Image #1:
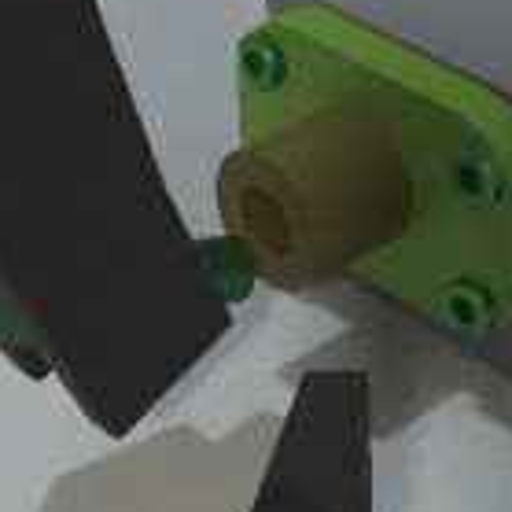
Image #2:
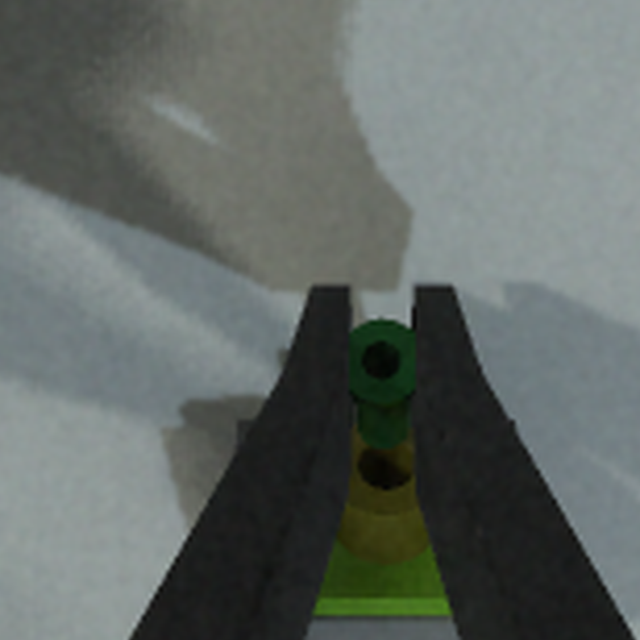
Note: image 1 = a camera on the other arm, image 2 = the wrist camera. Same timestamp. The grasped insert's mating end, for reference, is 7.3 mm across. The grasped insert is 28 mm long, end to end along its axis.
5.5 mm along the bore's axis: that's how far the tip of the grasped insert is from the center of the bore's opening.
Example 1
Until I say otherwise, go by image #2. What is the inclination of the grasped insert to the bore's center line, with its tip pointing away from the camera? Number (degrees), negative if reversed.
21

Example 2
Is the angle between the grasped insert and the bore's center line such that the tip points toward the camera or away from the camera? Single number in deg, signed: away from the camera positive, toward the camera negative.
21

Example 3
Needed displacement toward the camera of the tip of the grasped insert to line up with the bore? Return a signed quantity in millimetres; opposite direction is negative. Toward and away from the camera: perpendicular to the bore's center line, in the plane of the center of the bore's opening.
3.2

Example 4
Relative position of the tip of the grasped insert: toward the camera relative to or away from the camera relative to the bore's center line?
away
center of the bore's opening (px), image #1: (266, 222)
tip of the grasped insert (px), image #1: (231, 269)
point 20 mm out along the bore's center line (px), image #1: (116, 299)
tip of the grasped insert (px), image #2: (383, 422)
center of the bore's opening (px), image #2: (386, 464)
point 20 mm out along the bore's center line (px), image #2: (387, 376)
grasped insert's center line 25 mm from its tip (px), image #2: (382, 368)
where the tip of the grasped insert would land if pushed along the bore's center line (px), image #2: (383, 445)
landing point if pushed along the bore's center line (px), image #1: (269, 249)

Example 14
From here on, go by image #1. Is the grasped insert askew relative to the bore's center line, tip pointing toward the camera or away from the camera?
away

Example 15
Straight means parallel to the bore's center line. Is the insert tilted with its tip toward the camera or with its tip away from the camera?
It's tilted 14° with its tip away from the camera.
